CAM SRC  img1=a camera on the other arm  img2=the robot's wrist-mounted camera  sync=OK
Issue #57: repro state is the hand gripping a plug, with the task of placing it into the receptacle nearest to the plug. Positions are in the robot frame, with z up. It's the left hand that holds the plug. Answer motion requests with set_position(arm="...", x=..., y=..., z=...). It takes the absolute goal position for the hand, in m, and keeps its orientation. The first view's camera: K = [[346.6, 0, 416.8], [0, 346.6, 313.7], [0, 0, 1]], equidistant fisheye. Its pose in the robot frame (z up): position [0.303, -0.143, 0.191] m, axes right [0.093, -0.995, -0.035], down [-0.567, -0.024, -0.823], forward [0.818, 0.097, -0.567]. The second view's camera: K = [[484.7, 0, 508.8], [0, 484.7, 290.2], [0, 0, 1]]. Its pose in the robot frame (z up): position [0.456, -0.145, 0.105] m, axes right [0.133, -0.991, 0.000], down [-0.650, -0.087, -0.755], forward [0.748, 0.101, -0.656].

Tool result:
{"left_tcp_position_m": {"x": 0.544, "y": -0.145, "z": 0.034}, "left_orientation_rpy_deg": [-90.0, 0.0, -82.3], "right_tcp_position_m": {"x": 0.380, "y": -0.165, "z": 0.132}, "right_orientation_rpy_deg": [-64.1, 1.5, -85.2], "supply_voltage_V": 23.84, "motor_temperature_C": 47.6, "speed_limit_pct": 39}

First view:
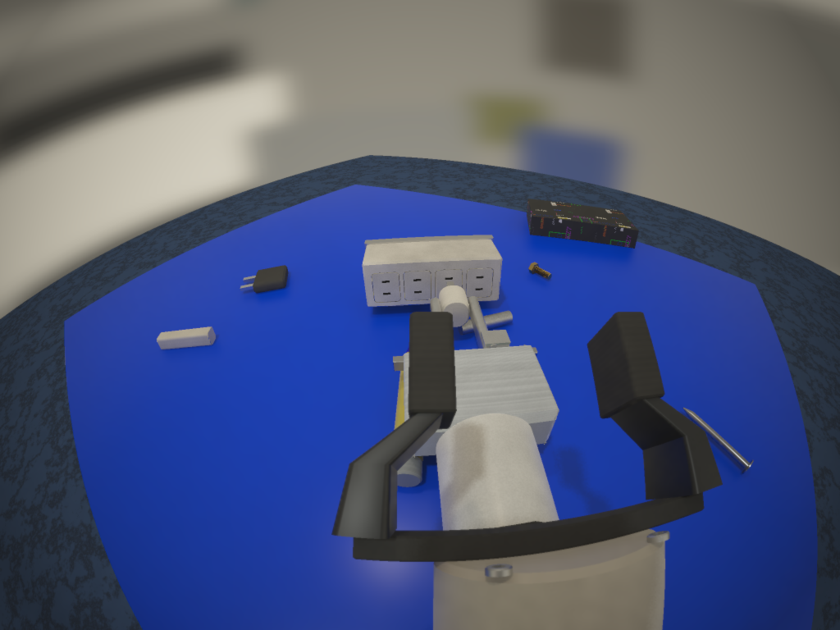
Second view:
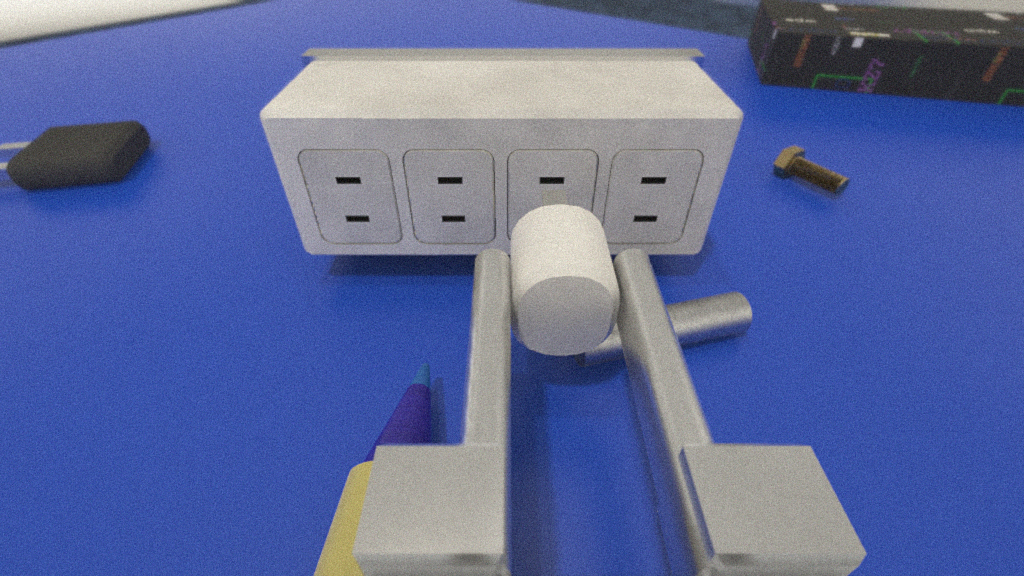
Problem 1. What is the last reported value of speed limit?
39%

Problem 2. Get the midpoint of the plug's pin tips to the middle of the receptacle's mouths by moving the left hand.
set_position(arm="left", x=0.550, y=-0.144, z=0.034)
